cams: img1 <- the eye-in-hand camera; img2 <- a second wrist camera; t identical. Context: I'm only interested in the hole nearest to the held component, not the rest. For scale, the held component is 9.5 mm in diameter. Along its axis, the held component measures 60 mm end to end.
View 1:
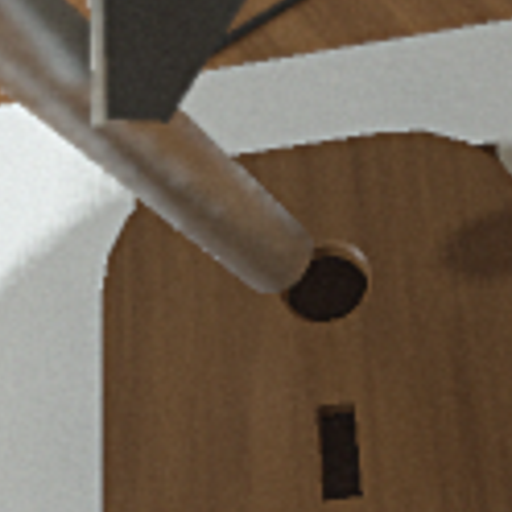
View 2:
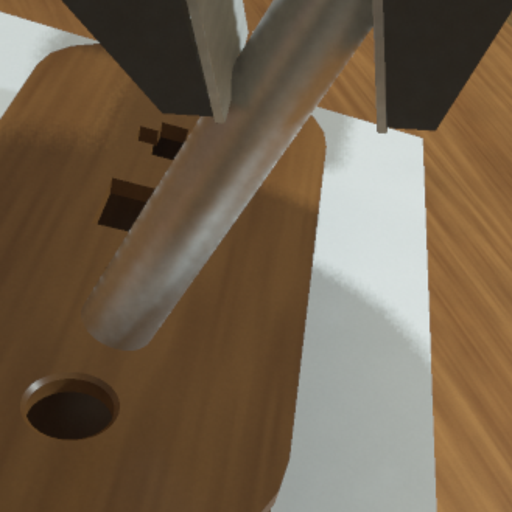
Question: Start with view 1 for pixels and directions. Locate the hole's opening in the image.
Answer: (324, 281)
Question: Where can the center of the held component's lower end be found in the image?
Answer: (280, 259)
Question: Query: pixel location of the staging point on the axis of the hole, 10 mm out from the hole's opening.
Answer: (314, 245)
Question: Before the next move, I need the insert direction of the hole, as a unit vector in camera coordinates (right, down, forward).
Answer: [0.20, 0.36, 0.91]
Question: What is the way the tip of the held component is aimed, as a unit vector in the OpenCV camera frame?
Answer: [0.48, 0.30, 0.82]
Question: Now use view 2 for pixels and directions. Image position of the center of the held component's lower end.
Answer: (114, 326)
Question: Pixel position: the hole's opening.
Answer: (71, 405)
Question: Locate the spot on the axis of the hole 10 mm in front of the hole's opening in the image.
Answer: (75, 357)
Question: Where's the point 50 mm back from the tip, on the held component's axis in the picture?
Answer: (306, 39)
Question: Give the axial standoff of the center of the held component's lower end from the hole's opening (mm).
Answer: 13.7 mm
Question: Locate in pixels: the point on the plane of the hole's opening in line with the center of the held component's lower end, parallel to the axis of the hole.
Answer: (106, 392)
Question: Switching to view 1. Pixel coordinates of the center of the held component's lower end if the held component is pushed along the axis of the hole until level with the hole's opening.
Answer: (298, 307)
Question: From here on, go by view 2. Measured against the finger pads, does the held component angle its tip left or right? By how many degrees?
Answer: Left, 34°
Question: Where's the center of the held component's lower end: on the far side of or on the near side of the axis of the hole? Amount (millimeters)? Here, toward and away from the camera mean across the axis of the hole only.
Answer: Far side, 2.7 mm
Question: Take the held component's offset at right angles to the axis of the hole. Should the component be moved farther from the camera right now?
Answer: No
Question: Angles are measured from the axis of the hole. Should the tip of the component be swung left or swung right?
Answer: It should be swung right.
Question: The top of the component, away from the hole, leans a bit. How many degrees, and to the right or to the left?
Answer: 17° to the right
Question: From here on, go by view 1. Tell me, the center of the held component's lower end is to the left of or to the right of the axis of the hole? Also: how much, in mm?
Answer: Left, 4.4 mm
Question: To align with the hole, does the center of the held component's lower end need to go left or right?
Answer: Right
